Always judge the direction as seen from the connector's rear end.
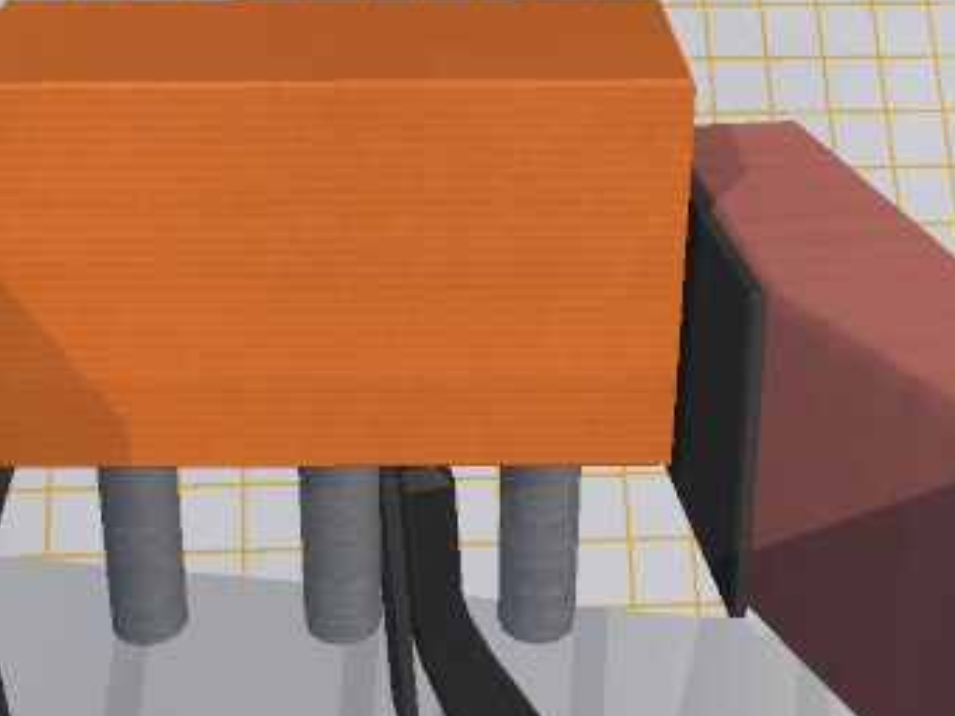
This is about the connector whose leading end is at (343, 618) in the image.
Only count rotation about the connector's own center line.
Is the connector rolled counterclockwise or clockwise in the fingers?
clockwise
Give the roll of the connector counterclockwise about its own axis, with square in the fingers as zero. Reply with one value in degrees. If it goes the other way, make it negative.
-5
